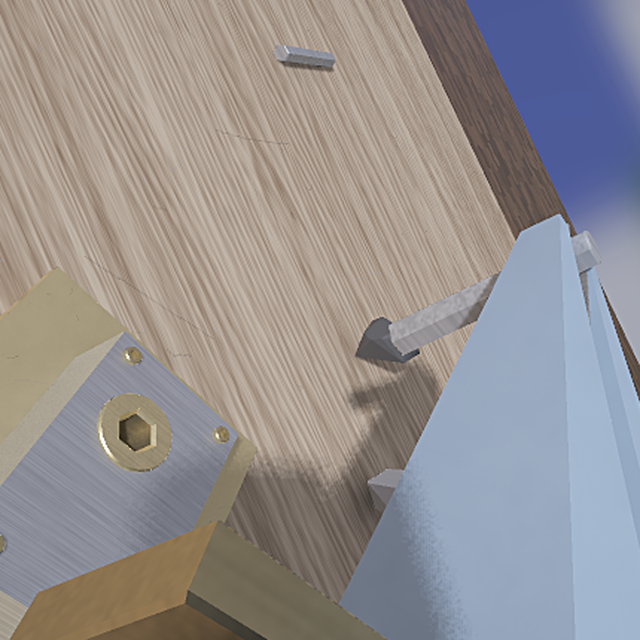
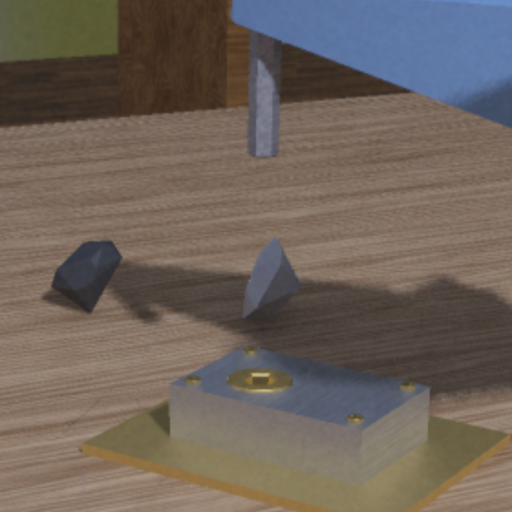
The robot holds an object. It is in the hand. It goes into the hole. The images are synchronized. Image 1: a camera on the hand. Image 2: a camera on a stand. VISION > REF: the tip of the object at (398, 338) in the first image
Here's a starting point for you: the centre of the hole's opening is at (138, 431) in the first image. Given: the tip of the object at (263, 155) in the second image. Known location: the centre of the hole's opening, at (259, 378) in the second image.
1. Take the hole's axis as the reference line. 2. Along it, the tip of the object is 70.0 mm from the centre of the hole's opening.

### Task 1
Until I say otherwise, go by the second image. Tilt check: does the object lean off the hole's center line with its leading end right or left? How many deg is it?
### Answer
0°
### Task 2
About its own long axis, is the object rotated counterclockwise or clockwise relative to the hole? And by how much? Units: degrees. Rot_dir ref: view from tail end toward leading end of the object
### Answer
Counterclockwise, 3°
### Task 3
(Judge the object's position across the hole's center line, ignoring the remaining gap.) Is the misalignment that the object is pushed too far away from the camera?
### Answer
Yes
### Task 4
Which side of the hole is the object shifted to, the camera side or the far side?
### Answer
The far side, 16.8 mm.
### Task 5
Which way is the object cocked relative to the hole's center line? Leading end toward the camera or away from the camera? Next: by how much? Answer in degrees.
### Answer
Toward, 1°
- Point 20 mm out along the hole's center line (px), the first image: (197, 401)
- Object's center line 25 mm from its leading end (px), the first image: (480, 300)
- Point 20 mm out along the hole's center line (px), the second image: (260, 320)
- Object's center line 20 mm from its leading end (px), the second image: (264, 92)
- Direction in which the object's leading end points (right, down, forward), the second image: [-0.03, 0.93, 0.36]
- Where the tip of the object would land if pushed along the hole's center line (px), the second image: (259, 361)
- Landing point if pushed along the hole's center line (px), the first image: (191, 439)
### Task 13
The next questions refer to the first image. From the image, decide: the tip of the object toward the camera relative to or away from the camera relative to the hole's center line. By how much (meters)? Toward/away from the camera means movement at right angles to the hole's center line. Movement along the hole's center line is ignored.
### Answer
Away, 0.0145 m
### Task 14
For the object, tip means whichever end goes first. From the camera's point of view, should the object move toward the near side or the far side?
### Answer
Toward the near side.
